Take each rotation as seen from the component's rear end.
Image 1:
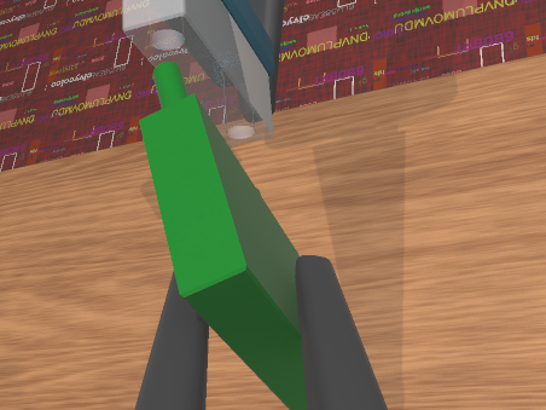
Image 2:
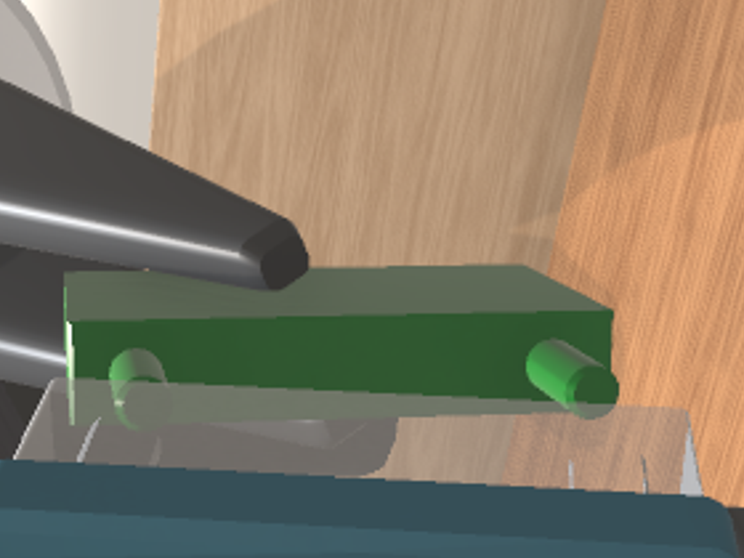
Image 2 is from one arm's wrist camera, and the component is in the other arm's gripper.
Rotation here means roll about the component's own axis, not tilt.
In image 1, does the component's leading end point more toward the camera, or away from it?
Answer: away
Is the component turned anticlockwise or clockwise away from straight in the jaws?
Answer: anticlockwise
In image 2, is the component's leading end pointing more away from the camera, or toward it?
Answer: toward
